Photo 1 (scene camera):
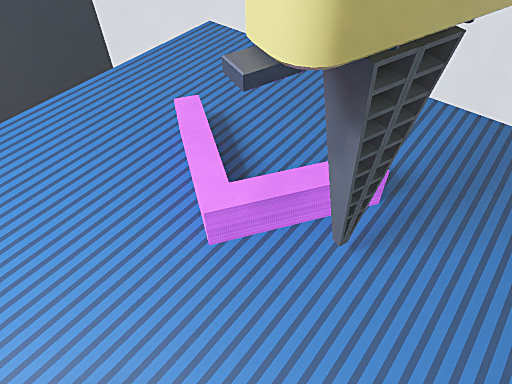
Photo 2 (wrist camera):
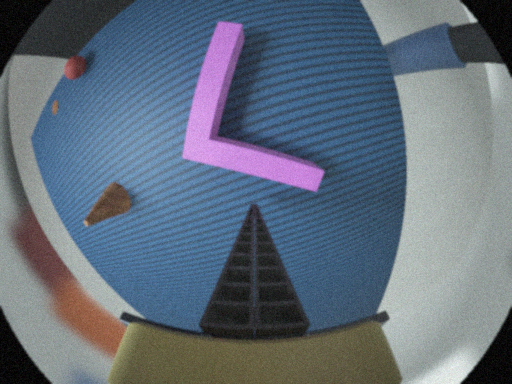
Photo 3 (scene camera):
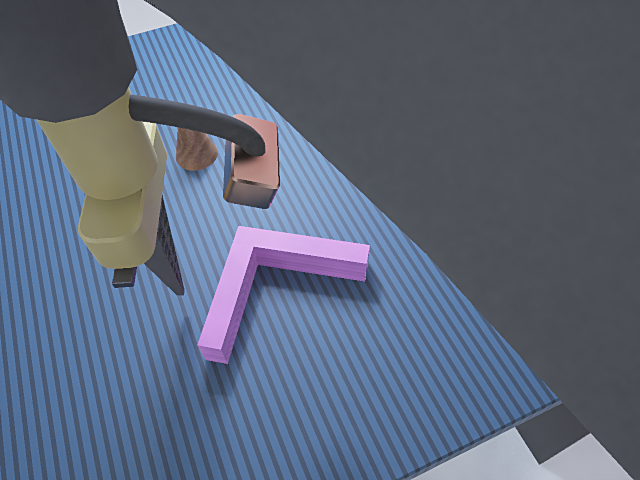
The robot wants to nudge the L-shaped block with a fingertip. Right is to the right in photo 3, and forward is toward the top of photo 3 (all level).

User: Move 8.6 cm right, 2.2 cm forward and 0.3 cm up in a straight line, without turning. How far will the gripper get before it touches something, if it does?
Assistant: About 3.4 cm
